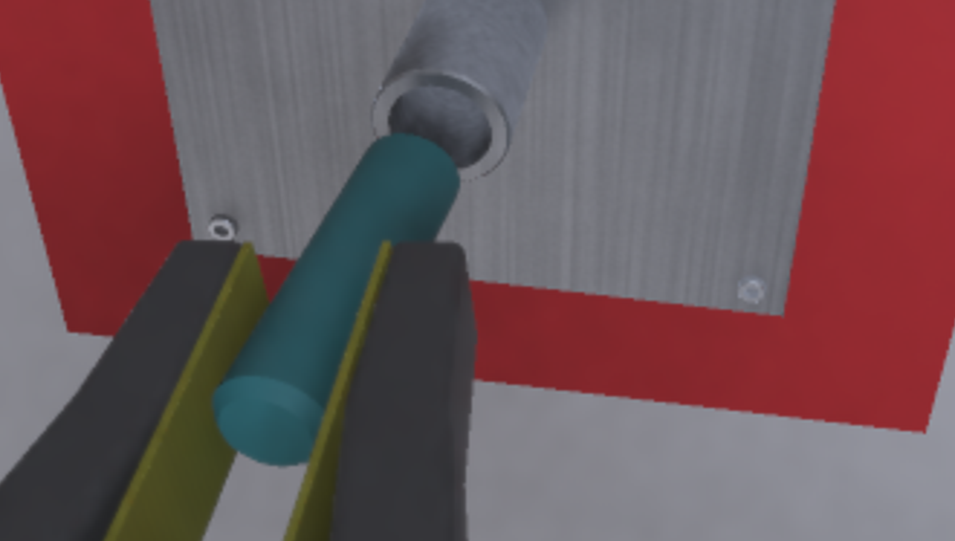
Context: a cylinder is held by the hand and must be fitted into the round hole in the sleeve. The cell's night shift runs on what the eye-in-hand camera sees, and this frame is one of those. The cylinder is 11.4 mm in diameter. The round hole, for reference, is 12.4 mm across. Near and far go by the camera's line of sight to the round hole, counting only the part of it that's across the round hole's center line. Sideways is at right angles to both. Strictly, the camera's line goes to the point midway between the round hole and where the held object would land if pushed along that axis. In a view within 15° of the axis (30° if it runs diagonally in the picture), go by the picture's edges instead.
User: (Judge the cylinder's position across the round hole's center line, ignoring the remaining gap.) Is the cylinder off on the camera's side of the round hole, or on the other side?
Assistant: the other side

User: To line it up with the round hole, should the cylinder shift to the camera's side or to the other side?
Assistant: the camera's side

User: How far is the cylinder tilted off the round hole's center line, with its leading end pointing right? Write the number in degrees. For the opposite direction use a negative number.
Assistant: 4

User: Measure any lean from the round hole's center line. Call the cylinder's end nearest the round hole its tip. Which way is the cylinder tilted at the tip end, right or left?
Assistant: Right
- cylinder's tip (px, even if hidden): (415, 167)
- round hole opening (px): (440, 129)
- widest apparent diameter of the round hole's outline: 106 px
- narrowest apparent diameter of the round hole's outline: 81 px
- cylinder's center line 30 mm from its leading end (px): (307, 358)
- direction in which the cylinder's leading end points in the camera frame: [0.14, -0.53, 0.84]
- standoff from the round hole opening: 0.007 m
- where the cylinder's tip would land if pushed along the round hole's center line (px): (430, 132)
